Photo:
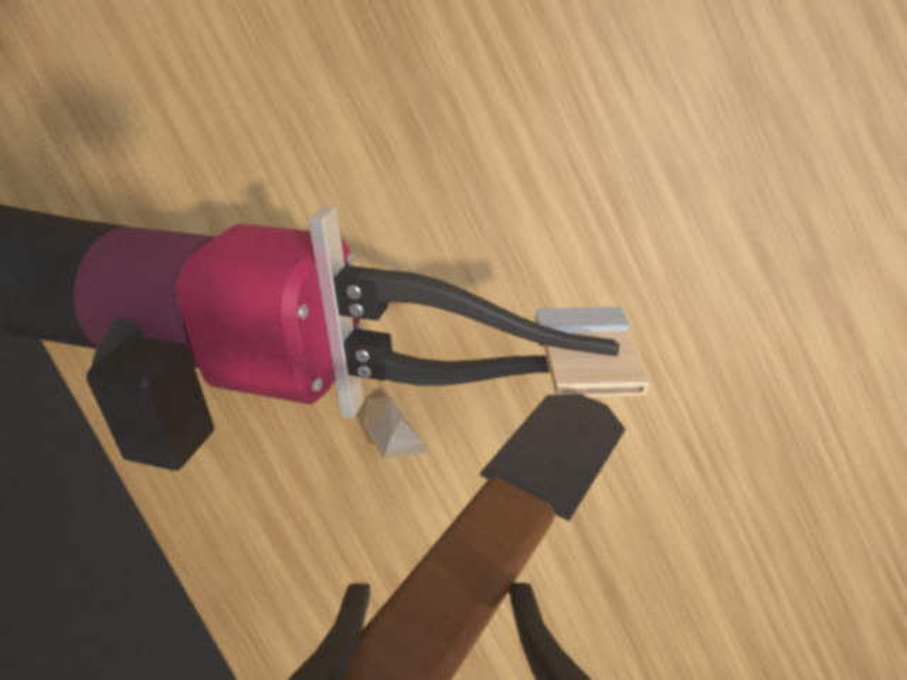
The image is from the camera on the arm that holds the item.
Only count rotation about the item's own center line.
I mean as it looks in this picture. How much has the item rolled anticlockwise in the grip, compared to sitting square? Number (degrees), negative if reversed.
-4
